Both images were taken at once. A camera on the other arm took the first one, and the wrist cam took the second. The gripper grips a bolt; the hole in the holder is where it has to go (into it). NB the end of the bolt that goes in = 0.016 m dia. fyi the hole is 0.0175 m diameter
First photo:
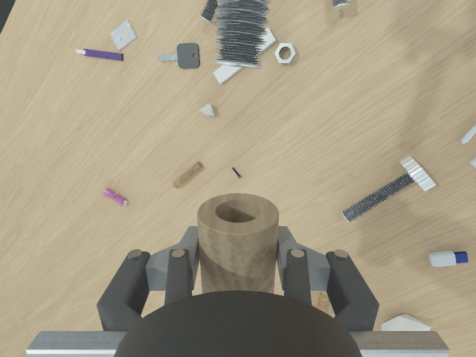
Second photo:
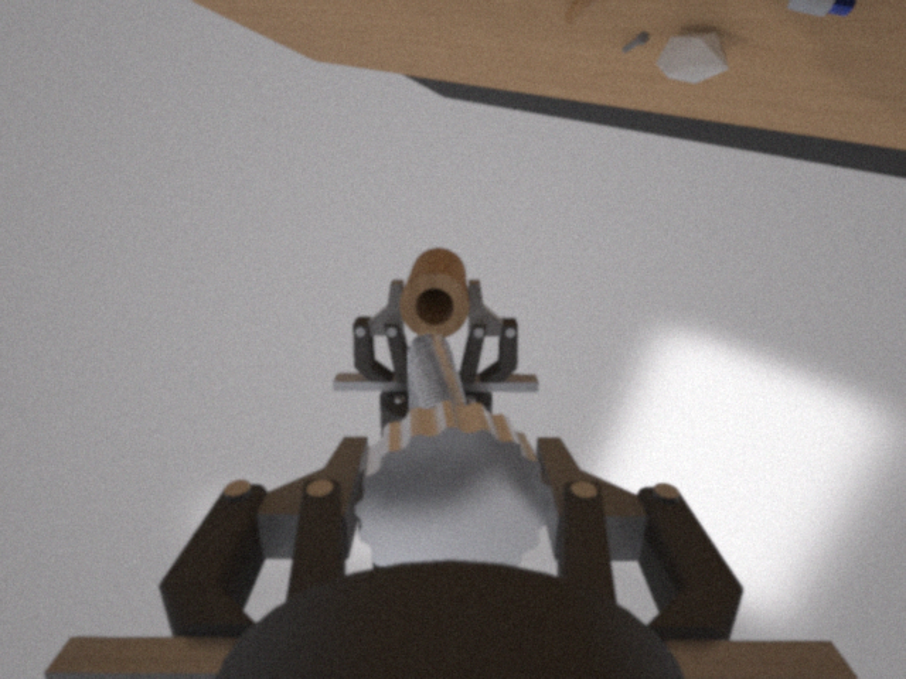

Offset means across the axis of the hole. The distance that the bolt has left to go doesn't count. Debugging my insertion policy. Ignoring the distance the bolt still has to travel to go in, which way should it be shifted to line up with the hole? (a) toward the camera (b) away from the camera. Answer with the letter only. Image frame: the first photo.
b
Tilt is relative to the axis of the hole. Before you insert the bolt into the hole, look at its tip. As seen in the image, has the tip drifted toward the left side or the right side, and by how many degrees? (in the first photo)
The left side, 6 degrees
